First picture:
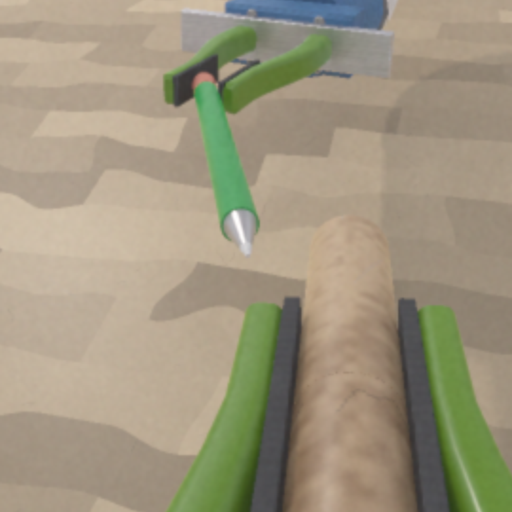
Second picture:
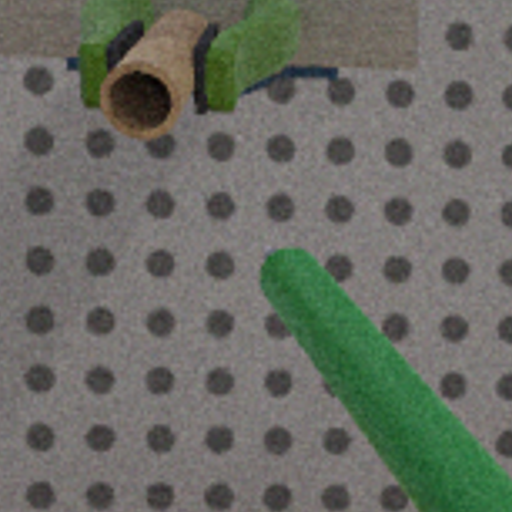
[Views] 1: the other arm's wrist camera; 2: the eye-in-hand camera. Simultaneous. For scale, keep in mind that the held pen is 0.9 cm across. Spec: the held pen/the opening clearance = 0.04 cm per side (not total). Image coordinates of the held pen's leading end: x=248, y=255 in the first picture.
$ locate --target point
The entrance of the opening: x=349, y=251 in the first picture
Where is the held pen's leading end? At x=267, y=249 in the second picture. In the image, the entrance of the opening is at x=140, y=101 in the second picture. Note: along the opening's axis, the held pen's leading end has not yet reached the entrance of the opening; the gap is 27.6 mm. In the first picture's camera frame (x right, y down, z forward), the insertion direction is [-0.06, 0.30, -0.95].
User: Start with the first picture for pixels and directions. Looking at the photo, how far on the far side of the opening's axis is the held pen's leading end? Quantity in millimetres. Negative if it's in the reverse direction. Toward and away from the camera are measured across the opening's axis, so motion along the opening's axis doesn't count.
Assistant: 19.9

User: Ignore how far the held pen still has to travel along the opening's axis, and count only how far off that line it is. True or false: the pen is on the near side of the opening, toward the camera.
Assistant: False

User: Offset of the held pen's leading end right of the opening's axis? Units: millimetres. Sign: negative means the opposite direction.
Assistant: -18.1

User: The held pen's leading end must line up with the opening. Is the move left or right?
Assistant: Right
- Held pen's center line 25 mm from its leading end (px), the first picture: x=234, y=204
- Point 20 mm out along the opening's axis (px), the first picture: x=349, y=198
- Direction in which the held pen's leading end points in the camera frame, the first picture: [0.21, 0.30, -0.93]
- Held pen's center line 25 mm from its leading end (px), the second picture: x=309, y=301
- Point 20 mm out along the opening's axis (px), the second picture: x=122, y=126
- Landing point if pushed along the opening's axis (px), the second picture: x=274, y=201
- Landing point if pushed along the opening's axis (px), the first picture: x=226, y=336

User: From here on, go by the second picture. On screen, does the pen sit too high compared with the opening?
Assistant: No

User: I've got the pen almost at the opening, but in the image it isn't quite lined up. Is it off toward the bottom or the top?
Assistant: bottom

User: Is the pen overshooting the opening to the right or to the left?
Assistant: right
